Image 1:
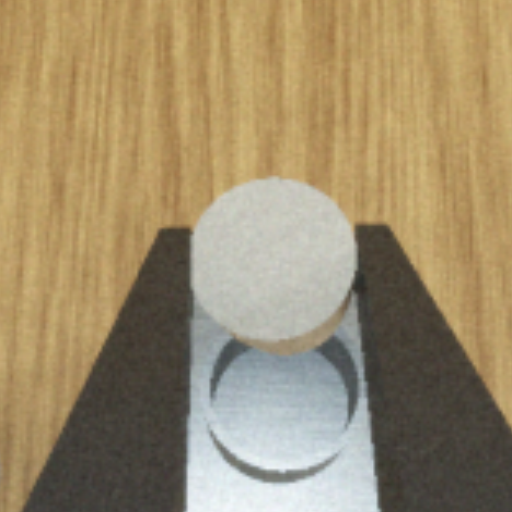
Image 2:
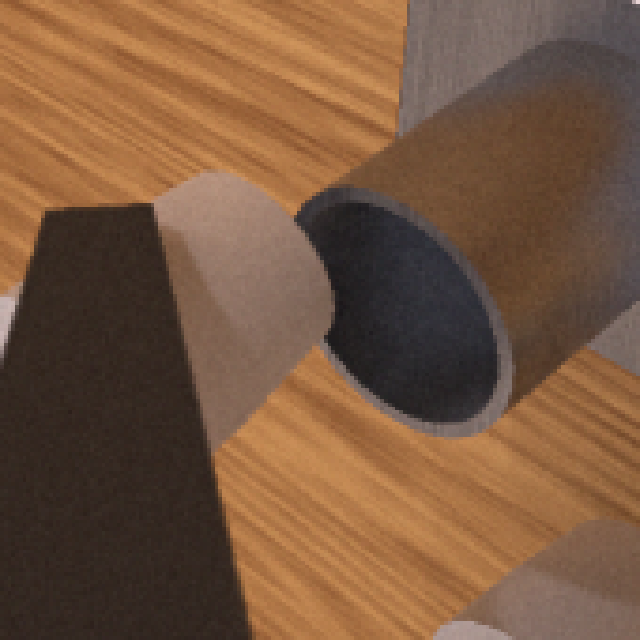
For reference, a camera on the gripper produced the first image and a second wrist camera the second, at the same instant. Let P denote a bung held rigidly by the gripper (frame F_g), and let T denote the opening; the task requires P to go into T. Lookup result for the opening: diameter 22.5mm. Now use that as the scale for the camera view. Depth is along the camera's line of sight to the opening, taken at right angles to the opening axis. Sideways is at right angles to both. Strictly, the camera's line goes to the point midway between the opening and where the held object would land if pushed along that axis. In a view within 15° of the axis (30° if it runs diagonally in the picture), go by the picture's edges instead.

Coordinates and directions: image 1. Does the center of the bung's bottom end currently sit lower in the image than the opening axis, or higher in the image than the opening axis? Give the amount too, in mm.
higher, 14.0 mm
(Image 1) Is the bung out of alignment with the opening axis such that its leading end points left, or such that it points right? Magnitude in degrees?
right, 6 degrees
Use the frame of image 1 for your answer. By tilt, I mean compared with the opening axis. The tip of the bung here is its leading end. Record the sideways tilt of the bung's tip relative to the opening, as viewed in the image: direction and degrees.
Right, 6°
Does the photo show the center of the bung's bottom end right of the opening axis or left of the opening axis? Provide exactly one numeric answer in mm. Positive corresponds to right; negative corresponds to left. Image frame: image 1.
0.5
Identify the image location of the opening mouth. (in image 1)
(284, 387)
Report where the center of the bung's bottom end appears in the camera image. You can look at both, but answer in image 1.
(286, 294)
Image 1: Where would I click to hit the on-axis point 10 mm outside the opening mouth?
(286, 378)
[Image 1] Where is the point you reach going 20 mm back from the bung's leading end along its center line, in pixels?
(274, 264)
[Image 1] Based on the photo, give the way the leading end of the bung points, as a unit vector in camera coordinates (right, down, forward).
[0.16, 0.42, 0.89]
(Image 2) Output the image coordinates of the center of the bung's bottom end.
(257, 256)
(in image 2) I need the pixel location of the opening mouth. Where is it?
(394, 315)
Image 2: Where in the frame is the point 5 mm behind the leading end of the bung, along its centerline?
(219, 287)
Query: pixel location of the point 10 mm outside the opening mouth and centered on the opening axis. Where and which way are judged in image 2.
(318, 372)
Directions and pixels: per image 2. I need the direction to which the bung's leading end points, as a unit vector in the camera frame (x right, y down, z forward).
[0.72, -0.55, 0.41]
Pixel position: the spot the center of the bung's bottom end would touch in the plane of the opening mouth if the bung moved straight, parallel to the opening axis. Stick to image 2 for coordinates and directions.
(276, 244)
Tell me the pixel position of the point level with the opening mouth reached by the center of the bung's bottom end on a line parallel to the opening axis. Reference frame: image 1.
(285, 297)
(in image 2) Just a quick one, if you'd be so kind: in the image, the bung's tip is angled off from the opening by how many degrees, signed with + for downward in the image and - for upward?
-3°
